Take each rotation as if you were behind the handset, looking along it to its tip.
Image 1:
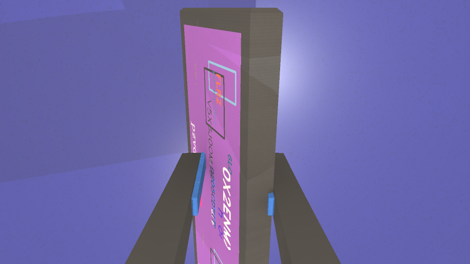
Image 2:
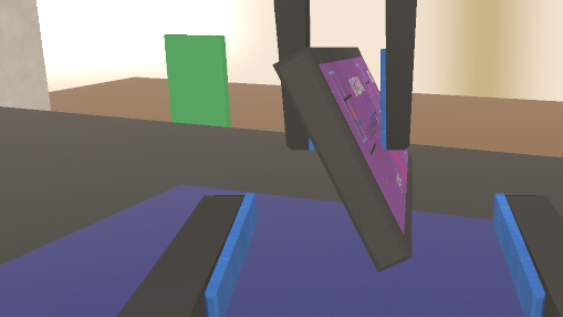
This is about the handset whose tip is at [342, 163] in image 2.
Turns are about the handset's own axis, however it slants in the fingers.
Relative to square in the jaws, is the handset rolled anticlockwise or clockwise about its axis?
clockwise
